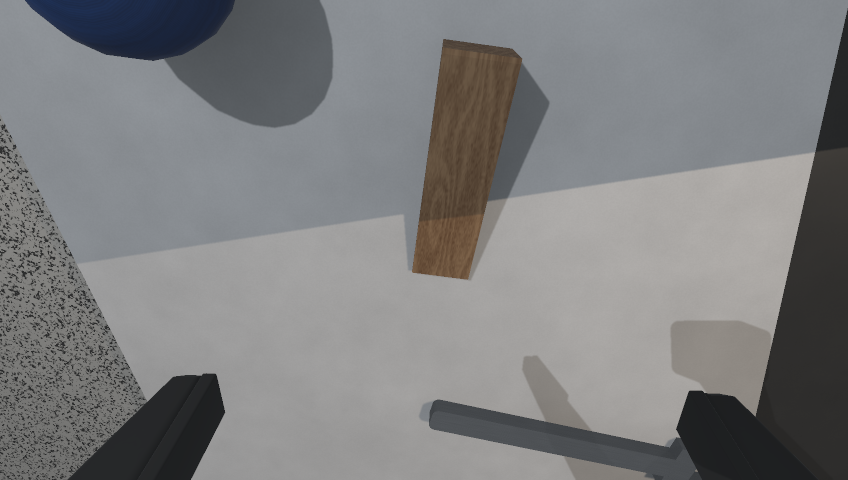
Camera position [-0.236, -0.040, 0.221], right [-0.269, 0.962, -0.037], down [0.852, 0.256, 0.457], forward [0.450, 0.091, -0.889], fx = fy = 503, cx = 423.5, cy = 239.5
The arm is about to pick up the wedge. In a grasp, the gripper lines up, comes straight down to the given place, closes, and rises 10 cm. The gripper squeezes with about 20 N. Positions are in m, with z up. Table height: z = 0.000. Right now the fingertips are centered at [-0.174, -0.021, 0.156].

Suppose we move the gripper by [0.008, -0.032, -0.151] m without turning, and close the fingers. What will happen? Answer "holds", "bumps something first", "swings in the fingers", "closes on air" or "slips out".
bumps something first
